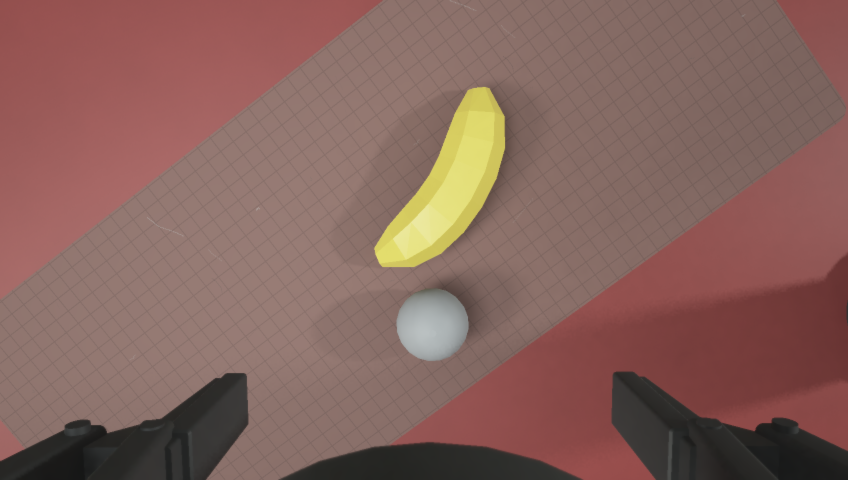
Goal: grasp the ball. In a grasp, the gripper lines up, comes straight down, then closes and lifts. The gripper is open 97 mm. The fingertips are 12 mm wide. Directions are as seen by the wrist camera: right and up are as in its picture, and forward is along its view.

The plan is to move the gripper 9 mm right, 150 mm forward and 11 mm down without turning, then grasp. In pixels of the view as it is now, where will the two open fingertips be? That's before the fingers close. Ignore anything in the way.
[353, 339] and [533, 338]

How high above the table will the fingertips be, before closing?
22 mm

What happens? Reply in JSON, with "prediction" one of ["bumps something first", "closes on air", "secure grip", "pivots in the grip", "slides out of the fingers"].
{"prediction": "secure grip"}

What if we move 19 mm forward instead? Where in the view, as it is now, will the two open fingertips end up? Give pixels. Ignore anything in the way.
[267, 381] and [590, 380]

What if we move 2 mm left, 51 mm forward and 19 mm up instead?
[287, 305] and [556, 304]
